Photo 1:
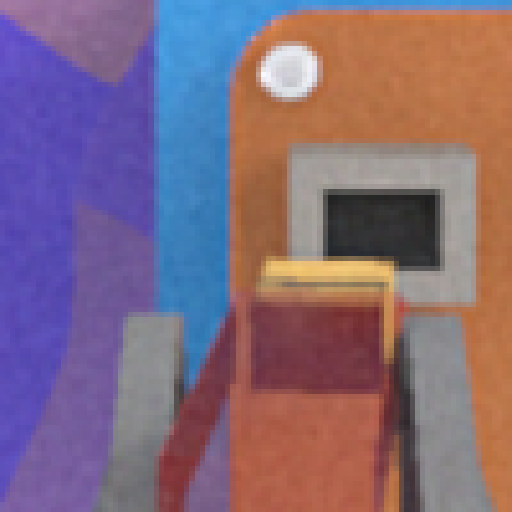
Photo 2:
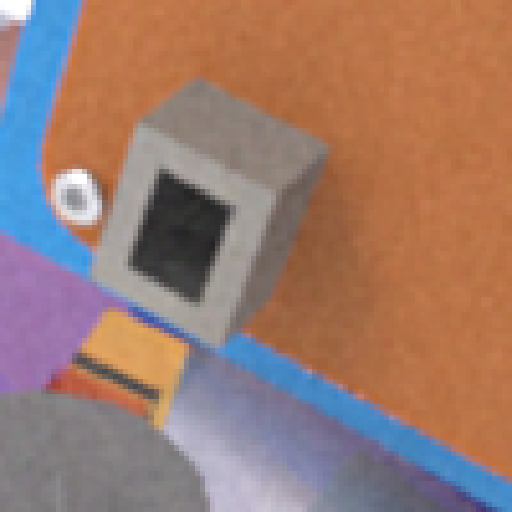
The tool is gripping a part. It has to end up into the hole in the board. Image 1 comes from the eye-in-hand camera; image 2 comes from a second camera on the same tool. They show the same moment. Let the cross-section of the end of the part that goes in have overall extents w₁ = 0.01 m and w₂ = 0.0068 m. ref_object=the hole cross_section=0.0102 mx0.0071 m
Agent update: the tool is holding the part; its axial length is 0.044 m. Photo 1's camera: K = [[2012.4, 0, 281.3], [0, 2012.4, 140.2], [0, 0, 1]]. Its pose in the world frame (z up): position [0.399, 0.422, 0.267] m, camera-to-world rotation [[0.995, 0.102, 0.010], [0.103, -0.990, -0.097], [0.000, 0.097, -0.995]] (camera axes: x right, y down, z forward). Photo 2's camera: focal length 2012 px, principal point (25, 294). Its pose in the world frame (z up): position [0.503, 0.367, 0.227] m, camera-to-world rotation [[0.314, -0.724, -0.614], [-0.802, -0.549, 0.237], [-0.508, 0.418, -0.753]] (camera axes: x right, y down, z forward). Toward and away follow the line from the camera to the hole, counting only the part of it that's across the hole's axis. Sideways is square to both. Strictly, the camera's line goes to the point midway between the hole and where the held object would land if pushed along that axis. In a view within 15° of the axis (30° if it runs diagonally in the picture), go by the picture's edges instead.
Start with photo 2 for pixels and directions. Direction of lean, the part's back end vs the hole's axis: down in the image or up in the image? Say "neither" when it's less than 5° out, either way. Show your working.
Tip at (137, 369)
10 mm back along its center line: (84, 448)
If it were straight, that would be at (74, 429)
The difference has a component of 20.7 px down in the image
At about 13.56 px/mm, that's 20.7 / 13.56 = 1.5 mm
Its back end leans asin(1.5 / 10) = 9° that way, so its tip points up in the image
Final answer: down
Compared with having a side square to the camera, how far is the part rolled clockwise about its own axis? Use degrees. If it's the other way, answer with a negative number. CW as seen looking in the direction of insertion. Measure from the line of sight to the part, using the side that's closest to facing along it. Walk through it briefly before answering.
Across its tip, its midline runs from (100, 351) to (175, 386)
Square to the camera, that would run from (102, 345) to (172, 392)
So it's rolled about 12° counterclockwise
Final answer: -12
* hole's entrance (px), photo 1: (382, 231)
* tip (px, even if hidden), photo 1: (331, 300)
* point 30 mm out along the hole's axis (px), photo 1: (403, 291)
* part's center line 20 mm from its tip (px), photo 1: (306, 382)
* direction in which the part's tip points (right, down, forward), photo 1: [0.12, -0.21, 0.97]
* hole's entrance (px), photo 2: (179, 237)
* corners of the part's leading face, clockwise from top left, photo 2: (112, 308), (189, 343), (161, 428), (88, 393)
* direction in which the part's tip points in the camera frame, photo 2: [0.43, -0.56, 0.71]
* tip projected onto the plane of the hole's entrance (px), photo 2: (204, 305)
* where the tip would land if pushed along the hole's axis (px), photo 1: (328, 276)
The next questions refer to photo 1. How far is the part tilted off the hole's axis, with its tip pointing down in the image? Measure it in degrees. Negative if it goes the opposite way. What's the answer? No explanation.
-7
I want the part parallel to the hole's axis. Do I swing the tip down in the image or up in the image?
down
